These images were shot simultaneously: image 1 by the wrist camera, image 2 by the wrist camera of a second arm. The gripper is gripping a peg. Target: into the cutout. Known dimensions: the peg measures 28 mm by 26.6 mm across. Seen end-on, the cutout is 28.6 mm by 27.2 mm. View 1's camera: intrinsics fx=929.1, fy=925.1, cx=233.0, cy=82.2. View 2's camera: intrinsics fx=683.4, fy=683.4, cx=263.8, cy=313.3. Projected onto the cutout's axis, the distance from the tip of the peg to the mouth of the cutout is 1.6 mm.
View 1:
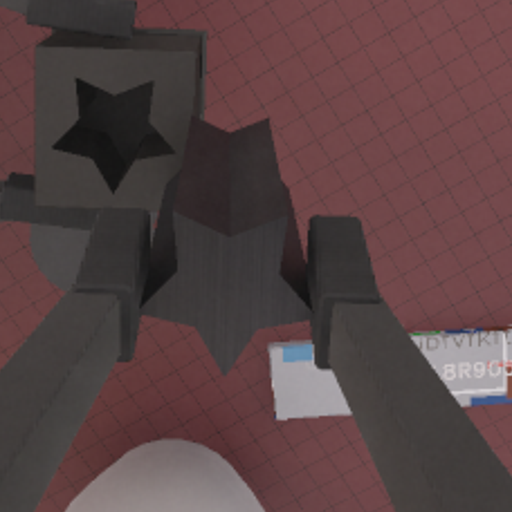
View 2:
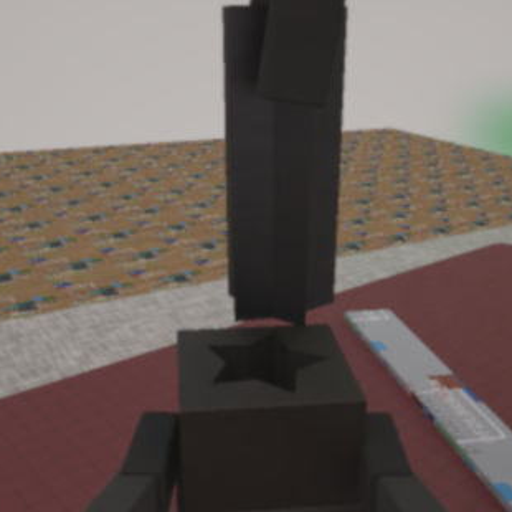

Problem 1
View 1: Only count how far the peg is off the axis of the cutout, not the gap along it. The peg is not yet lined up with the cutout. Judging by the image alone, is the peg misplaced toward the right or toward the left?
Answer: Toward the right
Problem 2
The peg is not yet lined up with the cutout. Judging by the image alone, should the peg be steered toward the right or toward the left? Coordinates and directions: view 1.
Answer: Toward the left
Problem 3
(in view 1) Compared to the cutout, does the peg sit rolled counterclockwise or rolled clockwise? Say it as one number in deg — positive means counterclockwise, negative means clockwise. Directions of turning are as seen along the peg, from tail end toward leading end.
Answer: 0.0
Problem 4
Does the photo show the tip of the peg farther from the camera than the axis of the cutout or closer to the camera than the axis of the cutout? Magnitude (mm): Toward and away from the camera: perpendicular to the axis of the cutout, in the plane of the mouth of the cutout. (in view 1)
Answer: Farther, 0.4 mm
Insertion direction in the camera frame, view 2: [-0.01, 0.91, 0.42]
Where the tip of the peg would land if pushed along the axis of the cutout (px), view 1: (228, 165)
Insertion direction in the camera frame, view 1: [0.01, -0.18, 0.98]
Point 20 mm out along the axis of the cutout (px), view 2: (264, 276)
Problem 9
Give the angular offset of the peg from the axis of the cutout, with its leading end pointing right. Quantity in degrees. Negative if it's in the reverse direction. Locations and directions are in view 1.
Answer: -0.6
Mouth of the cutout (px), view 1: (113, 131)
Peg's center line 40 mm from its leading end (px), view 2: (279, 147)
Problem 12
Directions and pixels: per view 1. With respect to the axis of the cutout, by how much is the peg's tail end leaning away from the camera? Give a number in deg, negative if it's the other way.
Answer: -0.8
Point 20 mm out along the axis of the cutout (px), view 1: (100, 153)
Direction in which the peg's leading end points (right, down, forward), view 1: [-0.01, -0.17, 0.98]
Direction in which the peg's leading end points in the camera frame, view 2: [0.00, 0.91, 0.41]
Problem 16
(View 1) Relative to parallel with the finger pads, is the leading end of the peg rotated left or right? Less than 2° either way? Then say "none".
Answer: none
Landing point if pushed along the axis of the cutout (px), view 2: (277, 311)
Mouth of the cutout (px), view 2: (263, 361)
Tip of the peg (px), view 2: (277, 305)
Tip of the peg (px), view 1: (228, 167)
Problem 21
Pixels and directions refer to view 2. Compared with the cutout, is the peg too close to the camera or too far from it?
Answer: Too far
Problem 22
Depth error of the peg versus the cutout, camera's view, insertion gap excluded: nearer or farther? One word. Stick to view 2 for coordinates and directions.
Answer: farther
